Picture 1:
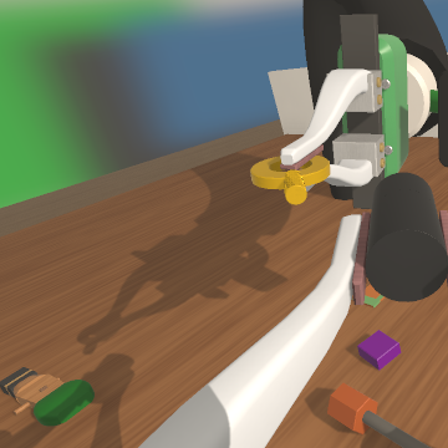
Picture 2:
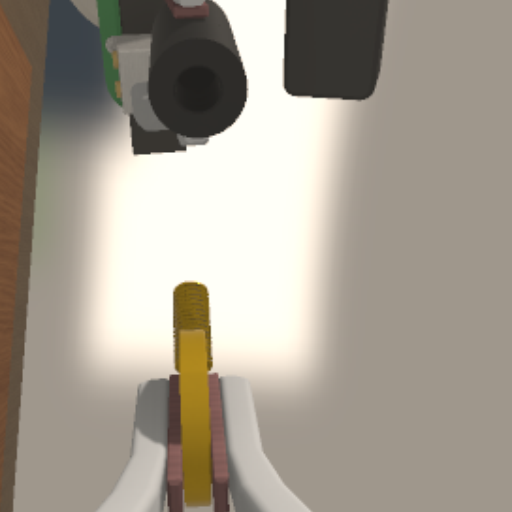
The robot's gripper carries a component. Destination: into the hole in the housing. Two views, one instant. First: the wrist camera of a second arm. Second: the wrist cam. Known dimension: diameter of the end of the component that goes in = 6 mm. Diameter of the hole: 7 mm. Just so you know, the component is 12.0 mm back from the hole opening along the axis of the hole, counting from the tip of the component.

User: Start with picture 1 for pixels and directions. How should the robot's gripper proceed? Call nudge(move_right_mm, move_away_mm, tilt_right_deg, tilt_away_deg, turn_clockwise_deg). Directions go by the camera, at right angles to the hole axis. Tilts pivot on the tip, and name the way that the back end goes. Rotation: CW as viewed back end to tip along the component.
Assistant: nudge(27.2, -10.8, 15, -5, 0)

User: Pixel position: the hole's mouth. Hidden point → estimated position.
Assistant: (403, 200)

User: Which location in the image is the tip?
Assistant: (296, 195)

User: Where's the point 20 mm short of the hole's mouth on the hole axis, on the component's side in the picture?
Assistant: (401, 173)

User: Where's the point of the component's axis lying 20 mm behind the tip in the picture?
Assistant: (292, 172)

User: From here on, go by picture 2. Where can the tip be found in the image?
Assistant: (190, 291)

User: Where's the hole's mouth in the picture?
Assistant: (198, 90)

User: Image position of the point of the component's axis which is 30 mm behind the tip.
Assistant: (197, 463)

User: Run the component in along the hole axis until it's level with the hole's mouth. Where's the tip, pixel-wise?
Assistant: (188, 252)

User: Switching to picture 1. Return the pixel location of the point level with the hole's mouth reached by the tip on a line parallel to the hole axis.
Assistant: (285, 214)

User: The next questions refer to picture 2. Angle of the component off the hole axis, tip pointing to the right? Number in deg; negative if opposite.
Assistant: 1.1

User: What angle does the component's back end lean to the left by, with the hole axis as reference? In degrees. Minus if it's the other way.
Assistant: 1.1
